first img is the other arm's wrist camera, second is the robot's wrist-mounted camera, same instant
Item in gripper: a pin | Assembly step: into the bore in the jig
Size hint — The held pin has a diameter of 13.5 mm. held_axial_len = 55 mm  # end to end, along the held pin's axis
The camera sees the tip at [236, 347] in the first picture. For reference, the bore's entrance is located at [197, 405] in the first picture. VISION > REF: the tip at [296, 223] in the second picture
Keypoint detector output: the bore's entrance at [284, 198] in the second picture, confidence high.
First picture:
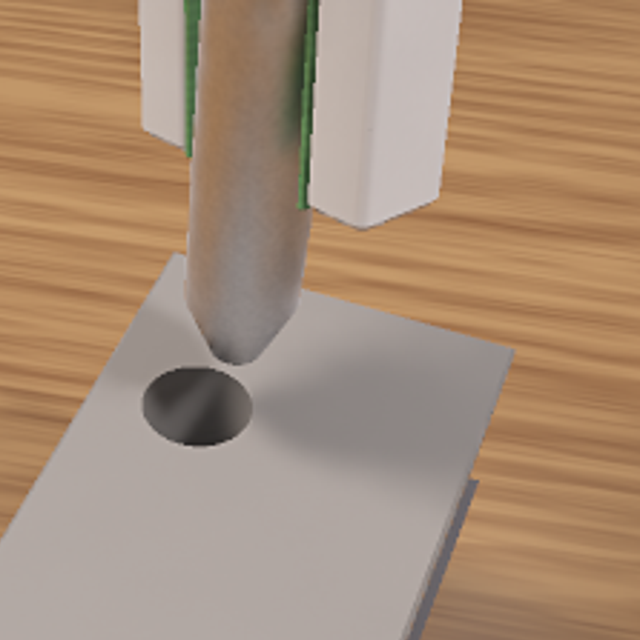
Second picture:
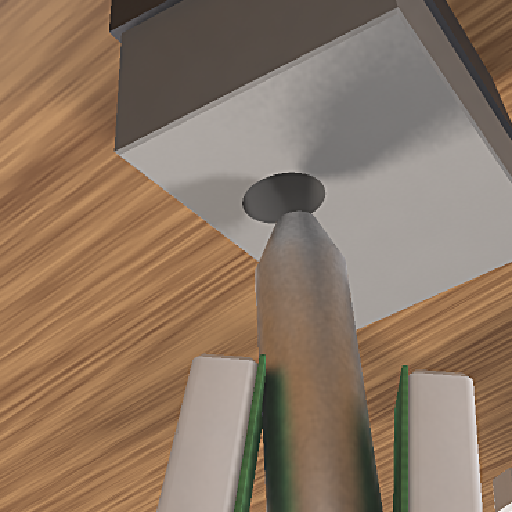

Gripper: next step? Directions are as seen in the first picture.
Move the pin 3.9 mm left and 2.4 mm to the near side. Then guide it straight in.
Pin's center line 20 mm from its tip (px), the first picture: [250, 206]
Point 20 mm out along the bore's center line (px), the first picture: [211, 280]
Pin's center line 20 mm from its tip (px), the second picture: [308, 347]
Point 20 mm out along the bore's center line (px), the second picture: [299, 310]
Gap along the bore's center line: 8.1 mm
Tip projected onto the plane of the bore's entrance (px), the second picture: [290, 181]
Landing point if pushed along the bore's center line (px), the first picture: [229, 395]
